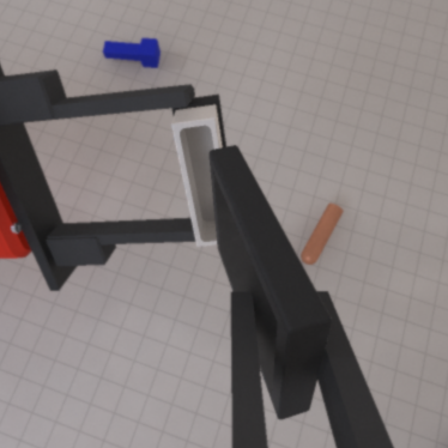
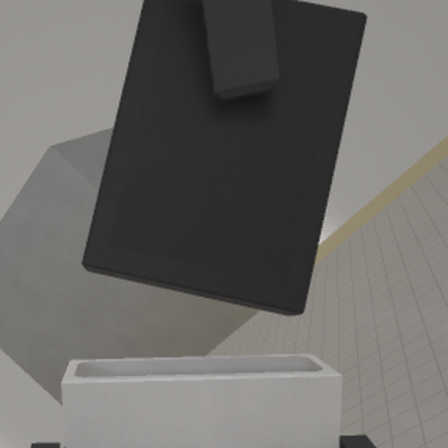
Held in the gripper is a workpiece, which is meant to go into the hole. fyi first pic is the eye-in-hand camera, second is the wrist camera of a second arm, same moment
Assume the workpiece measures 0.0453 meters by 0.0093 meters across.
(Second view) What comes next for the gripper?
Tilt the workpiece's rear end 13° to the left and 15° nearer to the camera, pivoting on its leading end. Turn it 3° anticlockwise, as seen from its rear end. Move the workpiece 1.2 mm to the right and 7.6 mm nearer to the camera. Then push it straight in.

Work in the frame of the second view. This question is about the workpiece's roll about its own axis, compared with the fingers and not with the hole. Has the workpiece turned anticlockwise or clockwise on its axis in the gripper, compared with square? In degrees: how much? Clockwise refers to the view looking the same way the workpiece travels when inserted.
2° anticlockwise
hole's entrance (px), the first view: (205, 188)
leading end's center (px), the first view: (226, 202)
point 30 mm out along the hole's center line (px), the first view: (202, 232)
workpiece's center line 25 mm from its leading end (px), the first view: (249, 257)
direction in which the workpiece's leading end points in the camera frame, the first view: [-0.27, -0.65, 0.71]
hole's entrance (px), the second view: (195, 366)
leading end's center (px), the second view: (189, 291)
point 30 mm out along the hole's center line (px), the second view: (195, 210)
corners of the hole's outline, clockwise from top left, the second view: (78, 361), (306, 355), (326, 371), (73, 377)
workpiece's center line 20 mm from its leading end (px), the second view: (210, 198)
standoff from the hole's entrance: 13.8 mm
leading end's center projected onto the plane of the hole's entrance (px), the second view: (189, 356)
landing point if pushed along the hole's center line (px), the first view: (226, 185)
